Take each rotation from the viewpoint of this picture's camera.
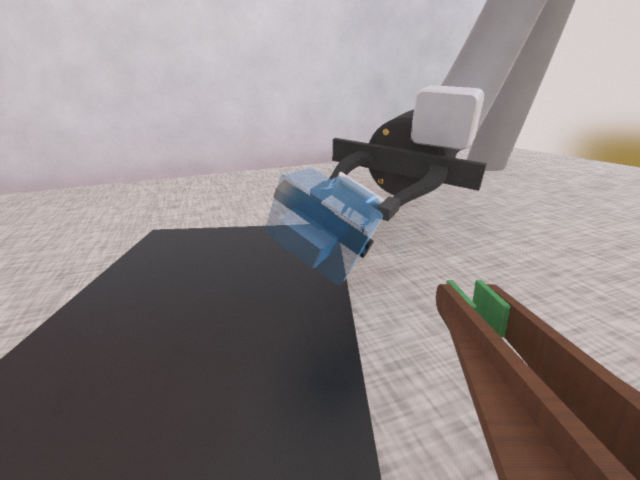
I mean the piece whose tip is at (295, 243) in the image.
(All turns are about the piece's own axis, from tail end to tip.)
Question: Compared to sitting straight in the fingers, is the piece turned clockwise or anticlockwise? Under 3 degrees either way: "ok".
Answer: clockwise
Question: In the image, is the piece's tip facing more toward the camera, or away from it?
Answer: toward
